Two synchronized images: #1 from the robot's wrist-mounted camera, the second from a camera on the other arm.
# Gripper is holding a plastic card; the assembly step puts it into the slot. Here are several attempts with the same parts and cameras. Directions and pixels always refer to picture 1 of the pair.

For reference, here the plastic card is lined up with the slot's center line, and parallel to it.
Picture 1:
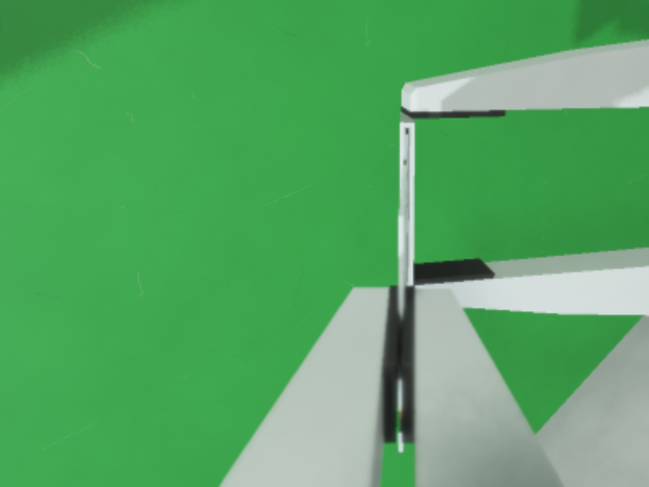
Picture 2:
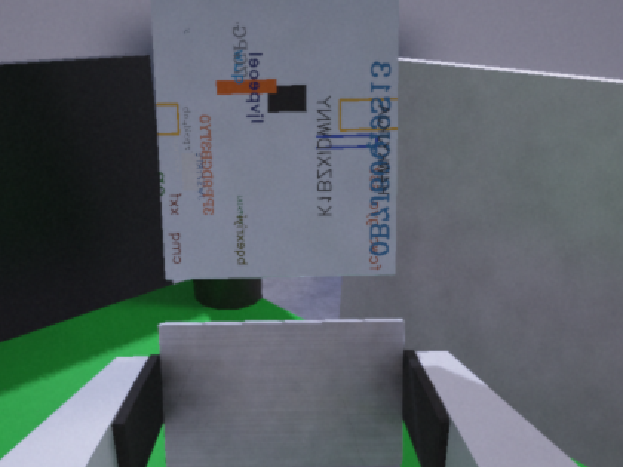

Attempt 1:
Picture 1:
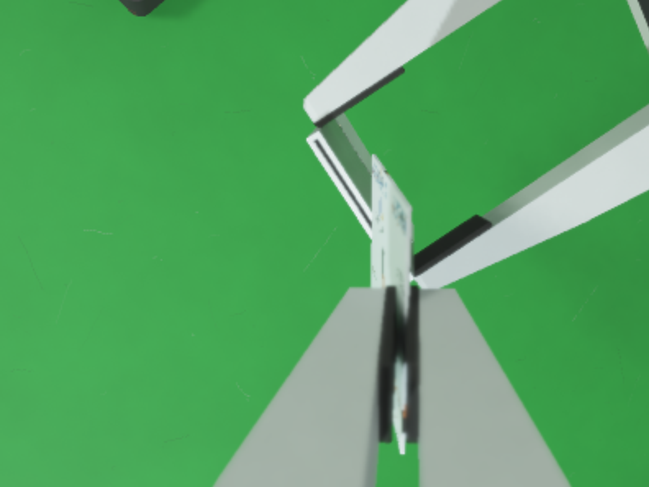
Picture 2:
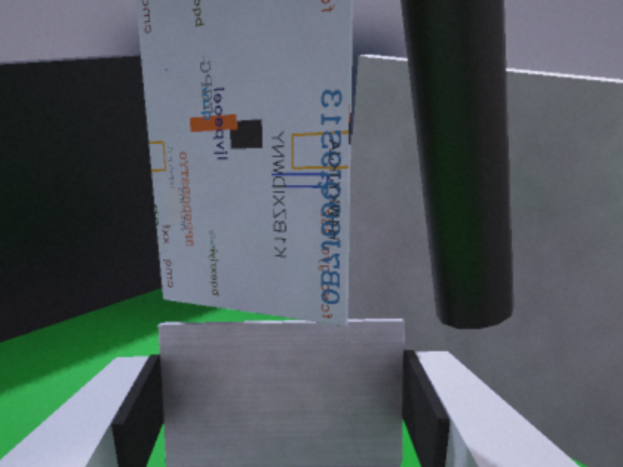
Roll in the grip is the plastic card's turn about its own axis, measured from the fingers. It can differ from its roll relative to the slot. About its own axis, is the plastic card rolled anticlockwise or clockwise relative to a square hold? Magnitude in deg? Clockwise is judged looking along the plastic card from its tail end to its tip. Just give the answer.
1.2° clockwise

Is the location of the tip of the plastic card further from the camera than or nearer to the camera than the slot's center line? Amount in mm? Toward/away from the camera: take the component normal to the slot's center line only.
6.7 mm further

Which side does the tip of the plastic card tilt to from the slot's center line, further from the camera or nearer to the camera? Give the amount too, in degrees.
6.6° further
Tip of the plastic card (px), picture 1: [372, 237]
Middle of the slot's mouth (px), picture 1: [362, 212]
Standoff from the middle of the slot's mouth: 2.5 mm
